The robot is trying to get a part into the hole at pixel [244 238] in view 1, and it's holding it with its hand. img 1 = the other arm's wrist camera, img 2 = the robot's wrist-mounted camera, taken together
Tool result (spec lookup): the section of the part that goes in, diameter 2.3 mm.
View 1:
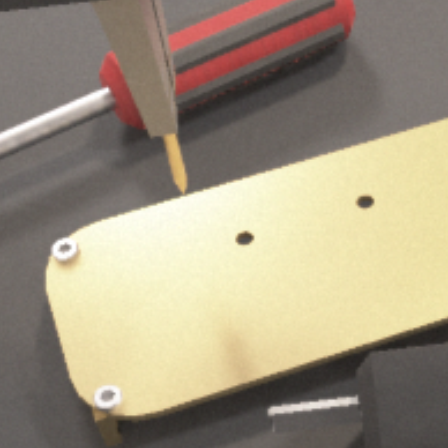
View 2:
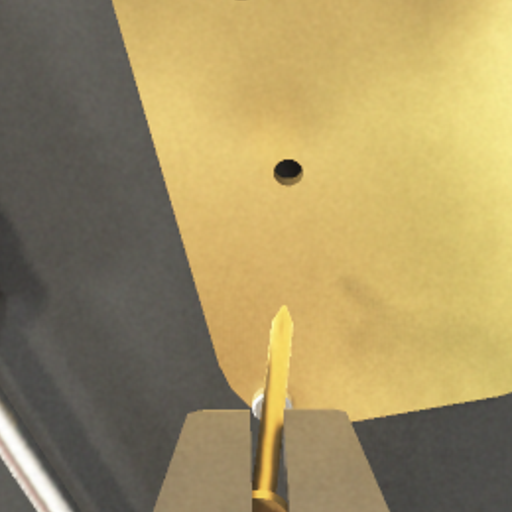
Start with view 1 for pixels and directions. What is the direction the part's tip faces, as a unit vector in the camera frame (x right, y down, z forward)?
[0.03, 0.63, 0.78]
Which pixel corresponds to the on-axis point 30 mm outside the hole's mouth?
(219, 130)
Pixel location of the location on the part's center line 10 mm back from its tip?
(173, 152)
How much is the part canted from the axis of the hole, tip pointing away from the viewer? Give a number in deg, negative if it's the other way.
-4
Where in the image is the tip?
(183, 192)
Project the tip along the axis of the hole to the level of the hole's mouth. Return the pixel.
(197, 242)
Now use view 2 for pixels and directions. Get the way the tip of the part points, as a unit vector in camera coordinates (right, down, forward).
[0.08, -0.37, 0.93]
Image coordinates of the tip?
(284, 306)
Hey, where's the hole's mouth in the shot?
(288, 172)
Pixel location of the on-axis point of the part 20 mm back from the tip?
(271, 424)
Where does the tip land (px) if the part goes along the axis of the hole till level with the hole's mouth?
(283, 237)
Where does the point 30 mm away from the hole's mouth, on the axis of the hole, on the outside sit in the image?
(291, 319)
